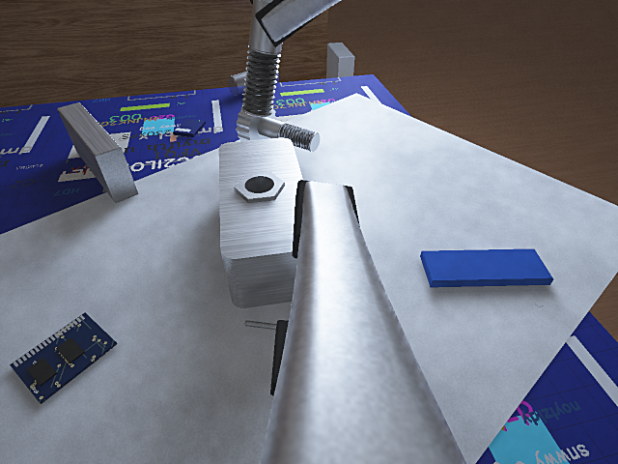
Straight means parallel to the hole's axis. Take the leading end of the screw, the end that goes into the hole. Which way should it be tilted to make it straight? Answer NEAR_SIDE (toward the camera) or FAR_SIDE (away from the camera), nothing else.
FAR_SIDE
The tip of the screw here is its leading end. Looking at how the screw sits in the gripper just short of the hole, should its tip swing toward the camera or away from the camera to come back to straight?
Its tip should swing 4° away from the camera.
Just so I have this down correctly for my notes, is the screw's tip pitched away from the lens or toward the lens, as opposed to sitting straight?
Toward
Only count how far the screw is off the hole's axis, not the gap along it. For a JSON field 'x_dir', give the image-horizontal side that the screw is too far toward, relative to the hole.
right
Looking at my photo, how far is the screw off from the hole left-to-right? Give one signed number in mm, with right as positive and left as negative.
+2.6 mm
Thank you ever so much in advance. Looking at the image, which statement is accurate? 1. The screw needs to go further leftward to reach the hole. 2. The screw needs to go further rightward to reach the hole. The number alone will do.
1
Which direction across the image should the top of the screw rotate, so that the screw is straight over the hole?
Left
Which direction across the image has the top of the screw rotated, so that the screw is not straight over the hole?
Right
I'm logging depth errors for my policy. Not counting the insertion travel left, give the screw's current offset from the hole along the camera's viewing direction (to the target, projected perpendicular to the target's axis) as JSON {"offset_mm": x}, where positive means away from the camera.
{"offset_mm": 3.9}
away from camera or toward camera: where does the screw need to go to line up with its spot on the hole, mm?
toward camera, 3.9 mm
